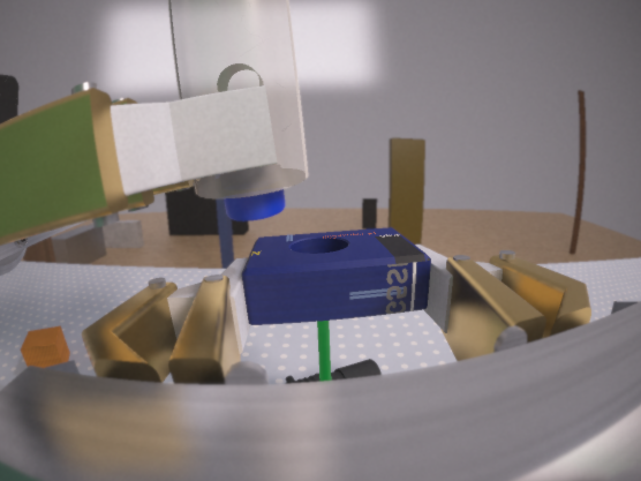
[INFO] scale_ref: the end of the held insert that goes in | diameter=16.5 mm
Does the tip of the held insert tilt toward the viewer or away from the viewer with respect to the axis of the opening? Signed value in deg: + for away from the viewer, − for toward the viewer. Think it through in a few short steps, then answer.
Tip at (256, 210)
50 mm back along its center line: (231, 27)
If it were straight, that would be at (242, 35)
The difference has a component of 12.0 px toward the viewer
At about 1.47 px/mm, that's 12.0 / 1.47 = 8.2 mm
Its rear end leans asin(8.2 / 50) = 9° that way, so its tip points away from the viewer
Final answer: +9

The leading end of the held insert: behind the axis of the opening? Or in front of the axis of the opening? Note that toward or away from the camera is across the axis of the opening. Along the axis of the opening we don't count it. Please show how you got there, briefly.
Tip at (256, 210), opening at (319, 244)
Gap along the axis ≈ 13.0 mm
Pushed straight in, it lands at (261, 255)
Its miss has a component of 6.8 px toward the viewer
Scale that way ≈ 0.97 px/mm
Offset = 6.8 / 0.97 = 7.0 mm
Final answer: in front

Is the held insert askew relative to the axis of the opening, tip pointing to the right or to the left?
right

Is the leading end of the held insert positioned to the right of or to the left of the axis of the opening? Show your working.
Tip at (256, 210), opening at (319, 244)
Gap along the axis ≈ 13.0 mm
Pushed straight in, it lands at (261, 255)
Its miss has a component of 59.0 px to the left
Scale that way ≈ 3.39 px/mm
Offset = 59.0 / 3.39 = 17.4 mm
Final answer: left

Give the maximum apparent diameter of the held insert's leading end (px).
56 px

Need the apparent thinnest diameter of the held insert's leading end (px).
18 px

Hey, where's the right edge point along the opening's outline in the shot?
(347, 241)

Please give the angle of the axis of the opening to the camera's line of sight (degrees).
74 deg

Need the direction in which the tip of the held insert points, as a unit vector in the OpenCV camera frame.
[0.11, 0.90, 0.41]

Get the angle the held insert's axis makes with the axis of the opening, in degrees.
10 deg
